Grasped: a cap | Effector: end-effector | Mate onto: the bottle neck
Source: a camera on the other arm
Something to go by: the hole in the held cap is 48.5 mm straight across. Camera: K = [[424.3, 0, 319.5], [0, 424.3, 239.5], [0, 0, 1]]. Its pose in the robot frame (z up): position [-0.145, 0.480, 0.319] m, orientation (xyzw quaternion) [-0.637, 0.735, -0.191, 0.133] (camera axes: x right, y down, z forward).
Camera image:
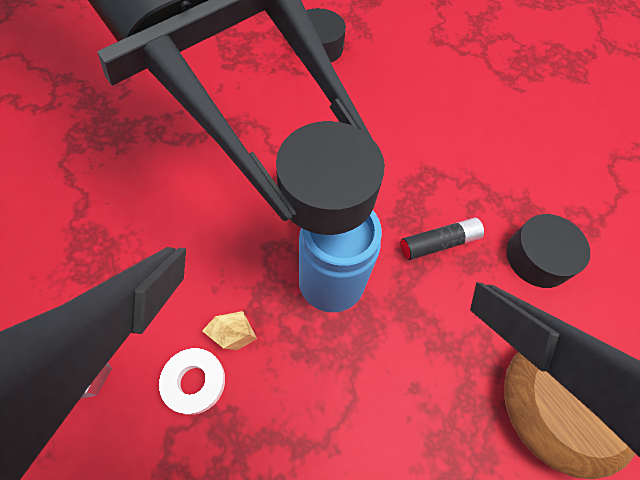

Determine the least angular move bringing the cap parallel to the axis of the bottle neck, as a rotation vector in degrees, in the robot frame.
[0, 0, 0]

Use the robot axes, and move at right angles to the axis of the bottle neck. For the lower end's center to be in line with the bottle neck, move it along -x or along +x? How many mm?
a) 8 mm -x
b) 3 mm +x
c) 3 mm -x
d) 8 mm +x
a

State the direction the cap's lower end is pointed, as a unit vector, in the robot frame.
[0.00, 0.00, -1.00]

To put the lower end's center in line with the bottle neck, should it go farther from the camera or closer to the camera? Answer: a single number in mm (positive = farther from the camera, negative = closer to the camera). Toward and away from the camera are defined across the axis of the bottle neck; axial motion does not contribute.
-4
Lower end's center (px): (327, 191)
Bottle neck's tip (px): (342, 228)
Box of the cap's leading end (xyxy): [278, 152, 376, 235]
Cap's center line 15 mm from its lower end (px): (329, 175)
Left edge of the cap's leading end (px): (279, 184)
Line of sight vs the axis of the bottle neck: 29°
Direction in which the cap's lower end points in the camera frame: [-0.05, 0.45, 0.89]
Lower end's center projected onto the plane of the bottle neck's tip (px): (324, 219)
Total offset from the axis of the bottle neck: 12 mm
